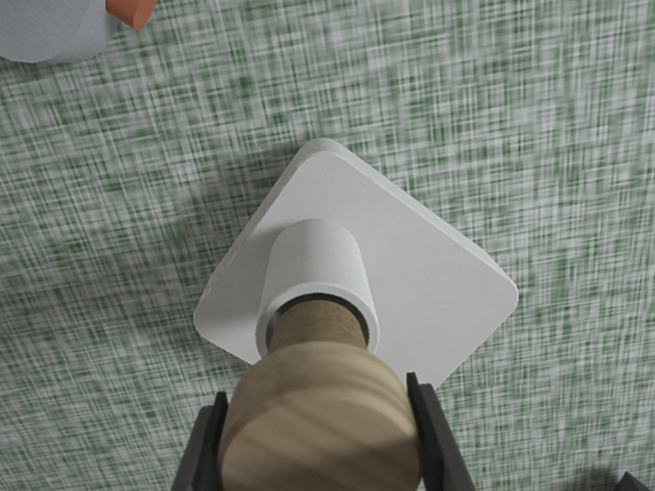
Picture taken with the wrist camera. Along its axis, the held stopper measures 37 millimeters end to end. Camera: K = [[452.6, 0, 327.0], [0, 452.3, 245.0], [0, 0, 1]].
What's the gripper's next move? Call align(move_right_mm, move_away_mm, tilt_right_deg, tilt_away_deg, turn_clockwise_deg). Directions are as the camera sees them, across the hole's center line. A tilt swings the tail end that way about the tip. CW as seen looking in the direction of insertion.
align(0.0, 0.0, 0, 0, 0)
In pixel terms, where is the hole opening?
(317, 338)
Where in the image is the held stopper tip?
(317, 338)
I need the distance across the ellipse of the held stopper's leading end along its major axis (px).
89 px
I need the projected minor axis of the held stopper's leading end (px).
75 px
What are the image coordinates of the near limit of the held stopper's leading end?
(316, 300)
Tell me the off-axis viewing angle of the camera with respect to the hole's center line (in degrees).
34 degrees
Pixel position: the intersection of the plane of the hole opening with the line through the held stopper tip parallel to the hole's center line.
(317, 338)
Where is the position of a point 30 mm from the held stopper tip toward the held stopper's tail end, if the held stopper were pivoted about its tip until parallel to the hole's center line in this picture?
(320, 439)
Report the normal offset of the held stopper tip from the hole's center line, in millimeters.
0.0 mm
